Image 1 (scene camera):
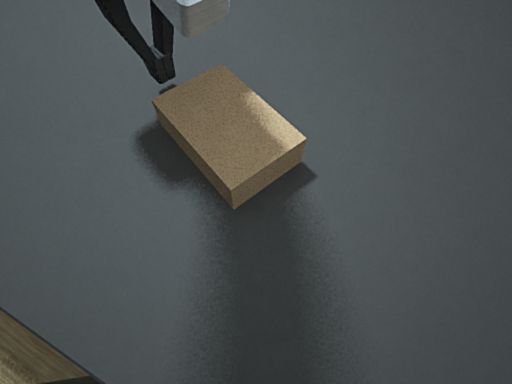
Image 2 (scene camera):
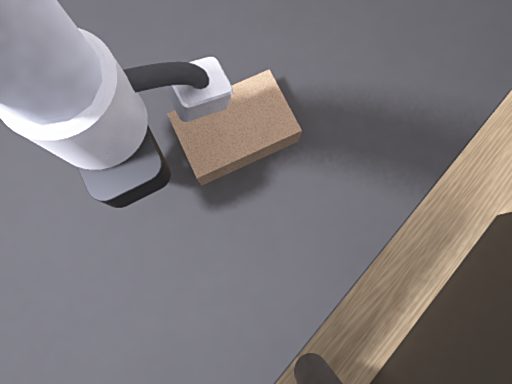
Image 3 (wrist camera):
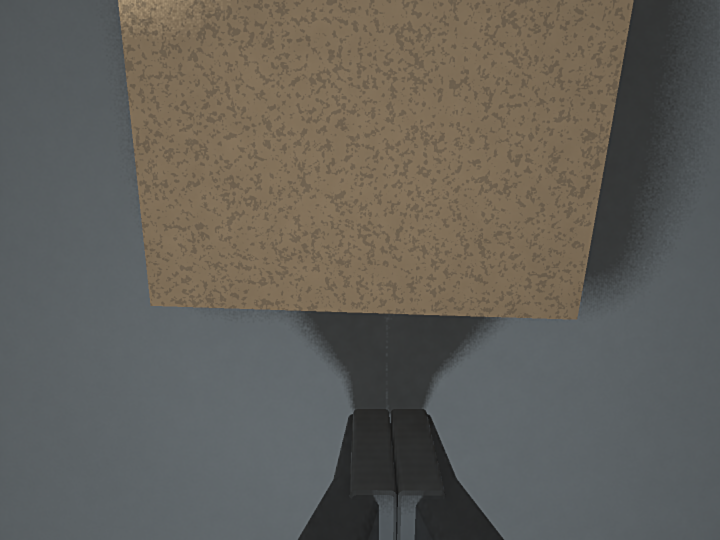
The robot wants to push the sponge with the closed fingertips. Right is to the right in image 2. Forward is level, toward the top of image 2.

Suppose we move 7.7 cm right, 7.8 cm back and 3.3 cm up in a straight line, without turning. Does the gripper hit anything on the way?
No
